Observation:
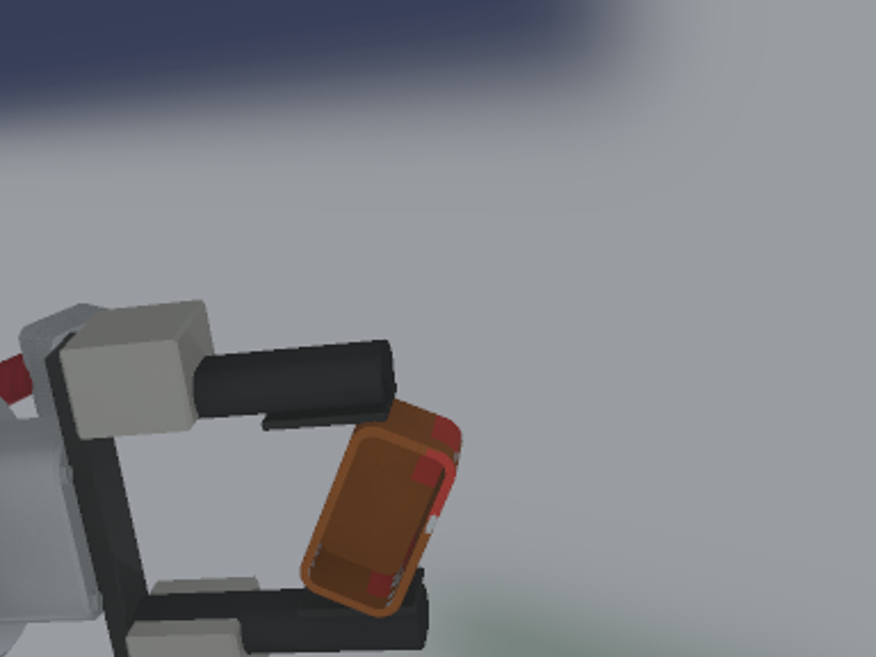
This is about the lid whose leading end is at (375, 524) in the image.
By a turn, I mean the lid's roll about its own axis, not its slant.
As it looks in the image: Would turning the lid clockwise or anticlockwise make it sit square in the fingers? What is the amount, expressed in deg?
27.9° anticlockwise
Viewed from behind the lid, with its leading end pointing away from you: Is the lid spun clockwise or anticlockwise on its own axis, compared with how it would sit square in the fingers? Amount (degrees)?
27.9° anticlockwise
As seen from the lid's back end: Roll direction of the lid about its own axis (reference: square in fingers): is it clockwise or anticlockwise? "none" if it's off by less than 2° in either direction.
anticlockwise
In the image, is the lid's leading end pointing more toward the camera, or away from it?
toward
